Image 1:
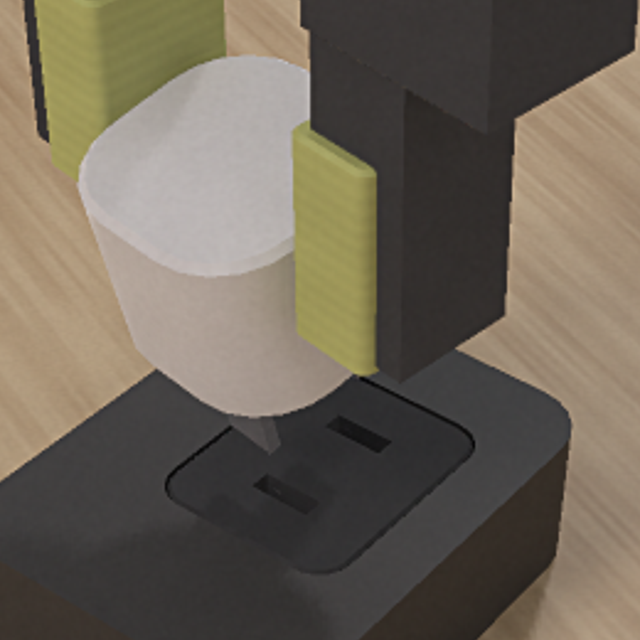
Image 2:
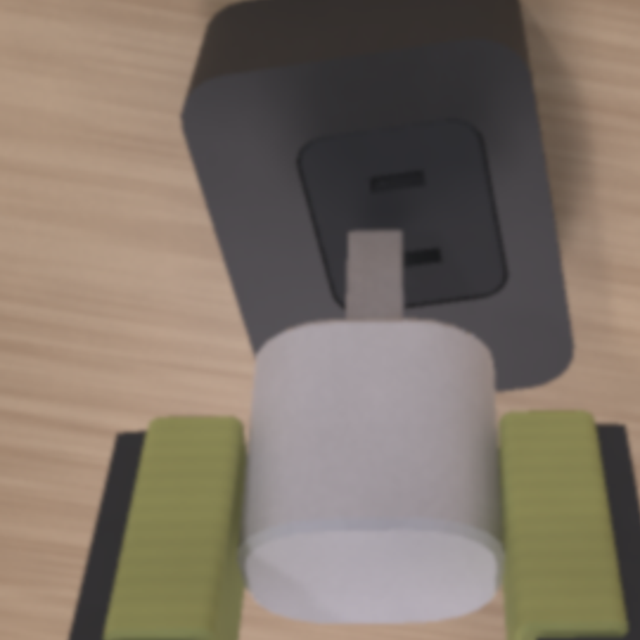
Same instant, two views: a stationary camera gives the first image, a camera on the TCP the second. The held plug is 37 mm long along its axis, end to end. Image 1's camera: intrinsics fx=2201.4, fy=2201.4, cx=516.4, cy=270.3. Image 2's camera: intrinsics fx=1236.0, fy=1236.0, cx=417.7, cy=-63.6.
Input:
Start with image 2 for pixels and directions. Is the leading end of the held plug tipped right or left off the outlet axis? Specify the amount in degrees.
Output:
Left, 1°

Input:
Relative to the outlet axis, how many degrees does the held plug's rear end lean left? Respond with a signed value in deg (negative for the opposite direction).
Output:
-1

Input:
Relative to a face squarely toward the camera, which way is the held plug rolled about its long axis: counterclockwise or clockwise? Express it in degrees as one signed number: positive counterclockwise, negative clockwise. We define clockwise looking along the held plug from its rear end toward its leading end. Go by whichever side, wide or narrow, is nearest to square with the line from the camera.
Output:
2

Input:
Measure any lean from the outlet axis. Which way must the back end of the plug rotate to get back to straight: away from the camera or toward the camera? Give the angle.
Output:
Toward the camera, 16°

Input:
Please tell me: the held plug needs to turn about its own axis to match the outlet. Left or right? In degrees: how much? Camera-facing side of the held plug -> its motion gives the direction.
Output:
Left, 9°

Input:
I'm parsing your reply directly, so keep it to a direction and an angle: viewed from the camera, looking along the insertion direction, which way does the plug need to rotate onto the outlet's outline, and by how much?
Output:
counterclockwise 9°
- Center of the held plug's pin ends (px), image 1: [299, 400]
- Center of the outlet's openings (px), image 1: [323, 463]
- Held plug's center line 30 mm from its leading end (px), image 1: [244, 207]
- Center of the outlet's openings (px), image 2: [405, 220]
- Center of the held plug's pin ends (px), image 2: [377, 261]
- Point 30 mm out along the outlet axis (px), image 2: [402, 404]
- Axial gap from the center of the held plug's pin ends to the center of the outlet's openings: 7.1 mm
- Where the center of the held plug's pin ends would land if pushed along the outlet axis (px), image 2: [378, 224]
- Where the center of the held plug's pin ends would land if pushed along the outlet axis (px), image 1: [298, 450]

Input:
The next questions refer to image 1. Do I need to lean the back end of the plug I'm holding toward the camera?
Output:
No.

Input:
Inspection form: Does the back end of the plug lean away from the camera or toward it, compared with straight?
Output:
The back end leans 11° toward the camera.
